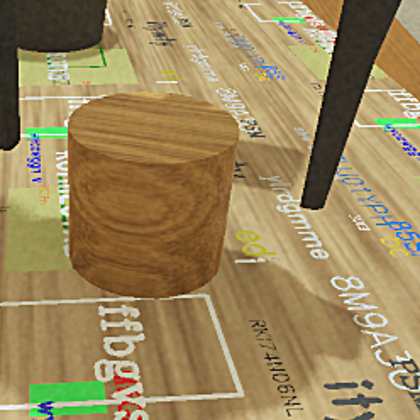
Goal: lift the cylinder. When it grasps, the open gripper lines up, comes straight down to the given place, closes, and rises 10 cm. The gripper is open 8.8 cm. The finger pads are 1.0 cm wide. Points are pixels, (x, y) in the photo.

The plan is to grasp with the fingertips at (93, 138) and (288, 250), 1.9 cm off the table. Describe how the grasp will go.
It's held firmly, and lifts cleanly.
